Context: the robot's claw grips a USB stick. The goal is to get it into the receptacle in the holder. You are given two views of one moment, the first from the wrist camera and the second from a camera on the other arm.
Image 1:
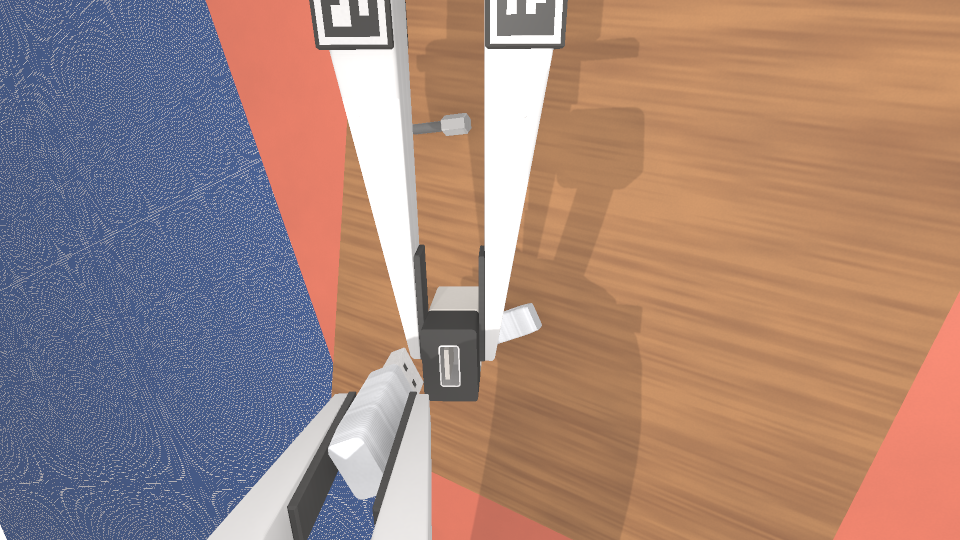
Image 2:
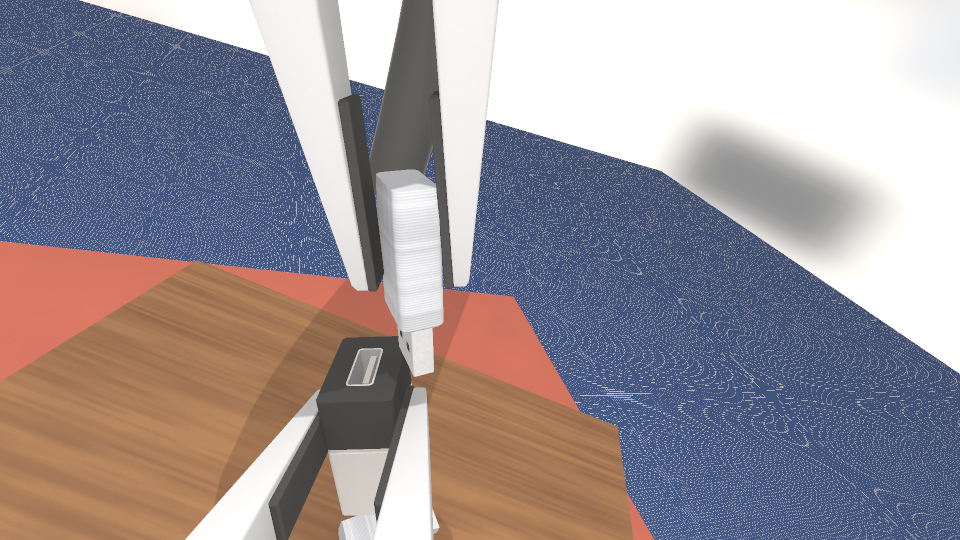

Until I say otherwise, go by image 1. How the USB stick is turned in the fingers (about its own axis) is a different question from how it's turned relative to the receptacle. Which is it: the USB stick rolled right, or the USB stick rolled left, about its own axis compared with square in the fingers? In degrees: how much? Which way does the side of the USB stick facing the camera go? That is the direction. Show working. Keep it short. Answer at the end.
Across its tip, its midline runs from [397, 349] to [417, 384]
Square in the fingers, that would run from [406, 348] to [409, 385]
So it's rolled about 23° left
So: left, 23°
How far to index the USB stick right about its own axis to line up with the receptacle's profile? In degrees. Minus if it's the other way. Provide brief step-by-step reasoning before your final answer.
Across its tip, its midline runs from [397, 349] to [417, 384]
Matched to the receptacle, that would run from [406, 348] to [409, 385]
So it's rolled about 23° left
So: +23
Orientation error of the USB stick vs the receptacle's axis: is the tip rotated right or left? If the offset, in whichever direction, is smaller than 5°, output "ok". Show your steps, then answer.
Tip at [407, 367]
30 mm back along its center line: [374, 436]
If it were straight, that would be at [380, 437]
The difference has a component of 5.7 px left
At about 4.56 px/mm, that's 5.7 / 4.56 = 1.3 mm
Its back end leans asin(1.3 / 30) = 2° that way, so its tip points right
So: ok
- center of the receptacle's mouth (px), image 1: [449, 366]
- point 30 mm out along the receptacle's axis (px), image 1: [434, 435]
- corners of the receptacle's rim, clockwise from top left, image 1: [439, 346], [457, 346], [459, 385], [441, 385]
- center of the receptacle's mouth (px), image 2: [365, 366]
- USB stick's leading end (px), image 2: [416, 358]
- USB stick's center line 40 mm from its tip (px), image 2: [405, 180]
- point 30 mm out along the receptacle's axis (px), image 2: [344, 242]
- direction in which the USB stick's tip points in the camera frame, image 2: [-0.01, 0.90, 0.45]
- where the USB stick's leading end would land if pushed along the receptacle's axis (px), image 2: [416, 367]
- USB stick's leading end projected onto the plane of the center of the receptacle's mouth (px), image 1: [409, 363]
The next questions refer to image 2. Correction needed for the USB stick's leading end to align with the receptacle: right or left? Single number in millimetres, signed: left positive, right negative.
+11.1
